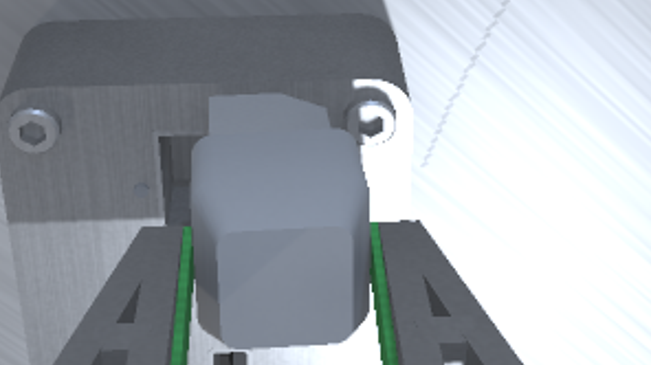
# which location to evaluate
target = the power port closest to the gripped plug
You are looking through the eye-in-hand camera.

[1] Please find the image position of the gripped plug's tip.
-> (269, 149)
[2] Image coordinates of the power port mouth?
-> (221, 187)
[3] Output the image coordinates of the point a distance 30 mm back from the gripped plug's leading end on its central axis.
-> (285, 283)
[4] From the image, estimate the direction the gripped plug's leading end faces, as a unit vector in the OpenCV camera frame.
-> [-0.05, -0.34, 0.94]
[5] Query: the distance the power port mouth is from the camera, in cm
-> 15.5 cm
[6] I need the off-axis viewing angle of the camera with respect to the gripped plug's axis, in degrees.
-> 28°
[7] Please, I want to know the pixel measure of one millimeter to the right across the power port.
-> 7.6
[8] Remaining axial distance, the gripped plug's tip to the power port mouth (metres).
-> 0.0011 m
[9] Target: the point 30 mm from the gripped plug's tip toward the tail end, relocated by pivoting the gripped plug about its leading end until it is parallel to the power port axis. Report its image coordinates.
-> (270, 309)
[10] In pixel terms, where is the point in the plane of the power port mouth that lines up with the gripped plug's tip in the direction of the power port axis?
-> (268, 144)
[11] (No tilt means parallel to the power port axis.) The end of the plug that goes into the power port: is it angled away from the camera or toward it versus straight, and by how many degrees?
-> Away from the camera, 6°
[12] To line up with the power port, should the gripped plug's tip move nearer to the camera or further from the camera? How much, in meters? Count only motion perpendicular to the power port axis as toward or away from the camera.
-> Further, 0.0069 m
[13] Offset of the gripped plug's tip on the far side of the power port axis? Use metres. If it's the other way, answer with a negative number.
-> -0.0069
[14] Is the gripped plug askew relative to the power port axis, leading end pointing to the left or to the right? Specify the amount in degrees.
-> Left, 3°
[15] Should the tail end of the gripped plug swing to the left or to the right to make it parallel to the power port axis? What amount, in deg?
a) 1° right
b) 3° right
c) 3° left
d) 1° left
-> c
